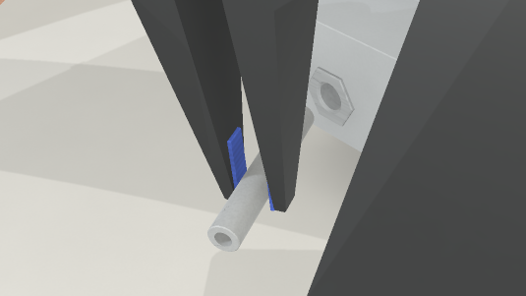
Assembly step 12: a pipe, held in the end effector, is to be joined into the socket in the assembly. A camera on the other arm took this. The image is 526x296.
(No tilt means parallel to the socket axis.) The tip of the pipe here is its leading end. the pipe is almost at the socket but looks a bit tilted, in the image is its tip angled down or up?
its tip is angled up.
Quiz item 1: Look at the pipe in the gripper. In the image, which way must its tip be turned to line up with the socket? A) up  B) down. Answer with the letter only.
B
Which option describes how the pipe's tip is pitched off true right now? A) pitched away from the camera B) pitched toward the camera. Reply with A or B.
A
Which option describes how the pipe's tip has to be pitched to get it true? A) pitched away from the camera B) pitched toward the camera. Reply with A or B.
B
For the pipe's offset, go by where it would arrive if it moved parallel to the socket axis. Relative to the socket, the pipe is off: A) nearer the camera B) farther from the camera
B
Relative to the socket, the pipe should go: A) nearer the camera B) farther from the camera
A
